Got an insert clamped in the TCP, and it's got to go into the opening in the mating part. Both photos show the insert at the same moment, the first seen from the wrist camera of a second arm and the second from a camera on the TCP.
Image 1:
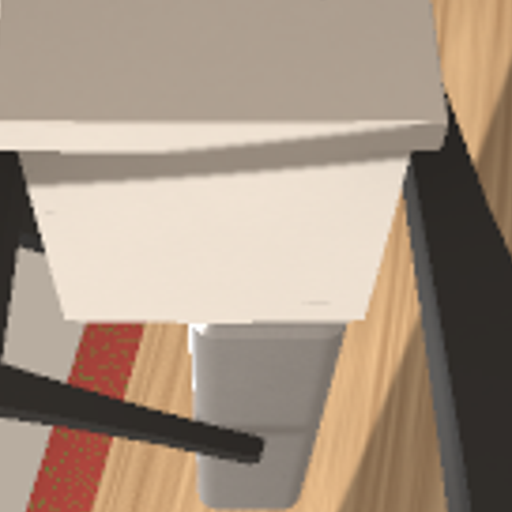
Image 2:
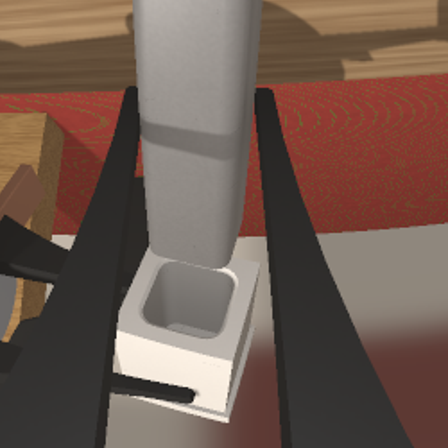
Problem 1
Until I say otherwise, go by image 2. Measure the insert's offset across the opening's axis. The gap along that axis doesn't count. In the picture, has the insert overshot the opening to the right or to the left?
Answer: It has overshot to the right.
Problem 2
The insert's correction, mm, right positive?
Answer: -2 mm
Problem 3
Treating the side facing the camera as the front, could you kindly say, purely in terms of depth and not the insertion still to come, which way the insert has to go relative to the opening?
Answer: Toward the front
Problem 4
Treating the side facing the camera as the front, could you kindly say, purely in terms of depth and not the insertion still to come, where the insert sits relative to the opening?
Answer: Behind it
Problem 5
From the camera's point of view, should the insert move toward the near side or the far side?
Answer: Toward the near side.
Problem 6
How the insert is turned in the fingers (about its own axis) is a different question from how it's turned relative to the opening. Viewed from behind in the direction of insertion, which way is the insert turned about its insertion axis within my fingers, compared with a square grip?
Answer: Clockwise
